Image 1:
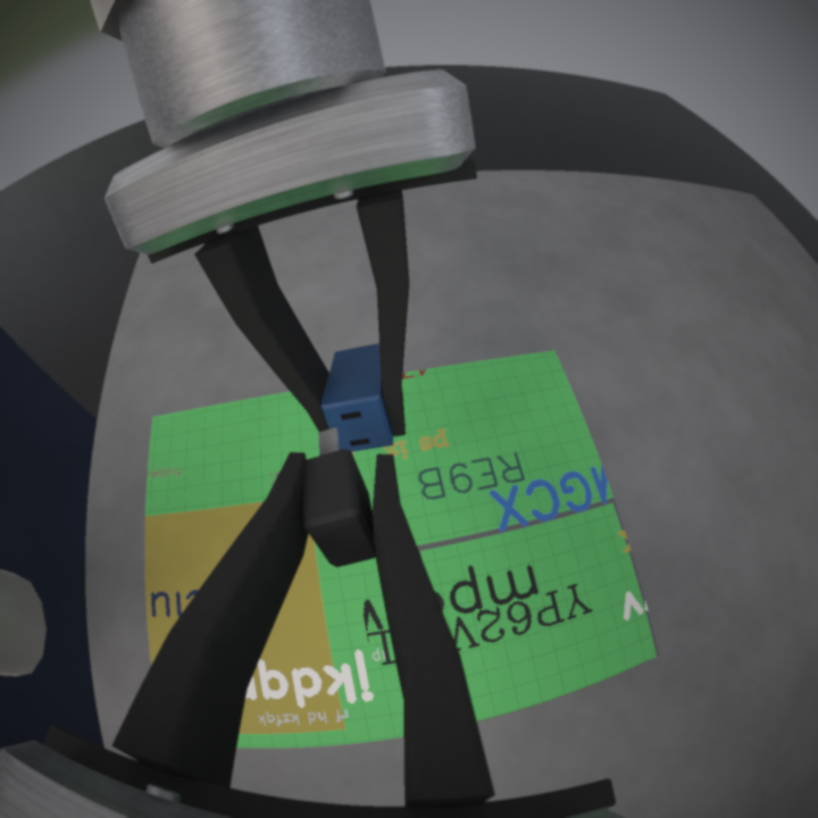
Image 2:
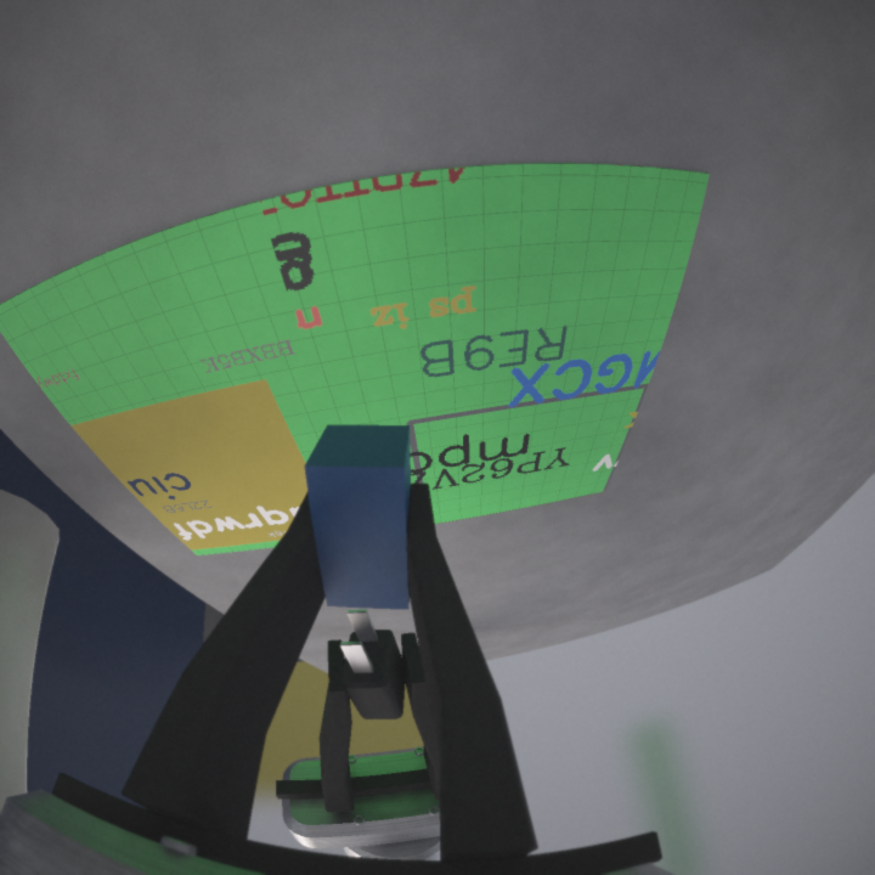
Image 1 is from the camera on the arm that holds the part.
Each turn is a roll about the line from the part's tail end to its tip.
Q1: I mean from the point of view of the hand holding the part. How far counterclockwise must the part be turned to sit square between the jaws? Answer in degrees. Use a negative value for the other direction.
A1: -13
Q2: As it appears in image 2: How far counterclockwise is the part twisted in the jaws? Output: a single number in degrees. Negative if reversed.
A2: -13
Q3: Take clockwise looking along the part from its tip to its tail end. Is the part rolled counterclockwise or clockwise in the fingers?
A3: clockwise
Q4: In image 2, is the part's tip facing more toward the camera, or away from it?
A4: toward
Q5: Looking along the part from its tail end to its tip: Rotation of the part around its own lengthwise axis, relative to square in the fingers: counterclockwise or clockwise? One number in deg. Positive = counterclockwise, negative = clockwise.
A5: +13
